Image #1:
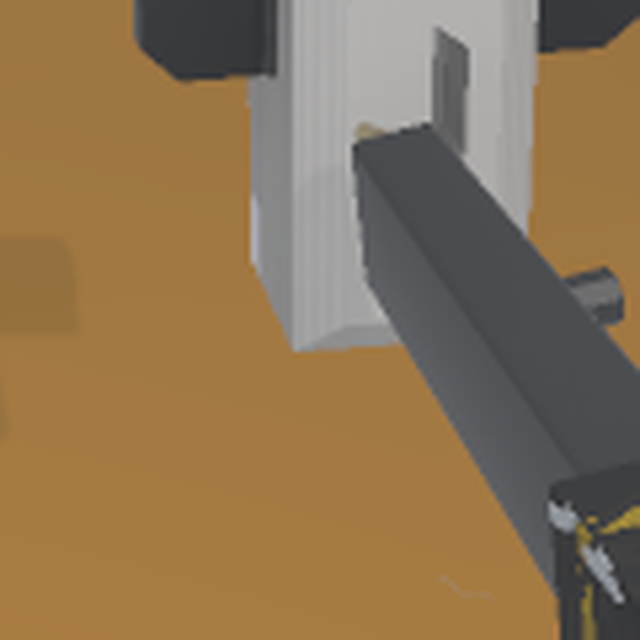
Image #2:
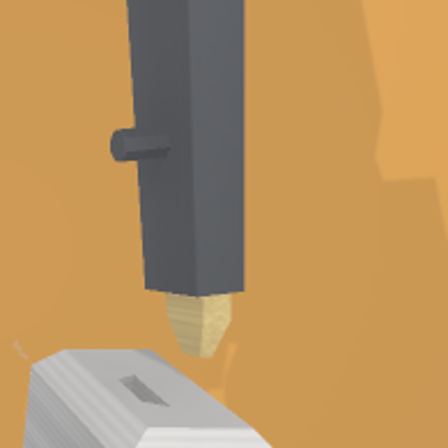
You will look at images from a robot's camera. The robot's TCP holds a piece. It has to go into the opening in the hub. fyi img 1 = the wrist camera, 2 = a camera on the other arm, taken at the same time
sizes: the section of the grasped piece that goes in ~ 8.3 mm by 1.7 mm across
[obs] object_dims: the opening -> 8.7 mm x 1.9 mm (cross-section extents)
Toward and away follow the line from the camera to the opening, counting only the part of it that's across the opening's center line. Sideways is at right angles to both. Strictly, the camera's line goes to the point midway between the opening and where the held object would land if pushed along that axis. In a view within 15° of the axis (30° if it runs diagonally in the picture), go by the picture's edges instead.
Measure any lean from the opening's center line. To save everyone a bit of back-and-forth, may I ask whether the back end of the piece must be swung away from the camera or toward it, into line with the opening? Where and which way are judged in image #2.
Toward
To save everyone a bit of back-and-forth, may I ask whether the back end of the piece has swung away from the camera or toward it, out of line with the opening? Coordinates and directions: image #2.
Away
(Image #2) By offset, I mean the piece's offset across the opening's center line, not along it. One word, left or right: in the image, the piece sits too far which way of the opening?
right
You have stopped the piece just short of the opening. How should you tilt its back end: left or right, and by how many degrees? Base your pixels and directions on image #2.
Right, 9°
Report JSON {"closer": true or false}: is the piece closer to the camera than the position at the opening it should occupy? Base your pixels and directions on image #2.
{"closer": false}
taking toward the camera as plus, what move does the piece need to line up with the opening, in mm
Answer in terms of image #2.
+4 mm
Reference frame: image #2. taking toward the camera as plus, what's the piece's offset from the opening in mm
-4 mm
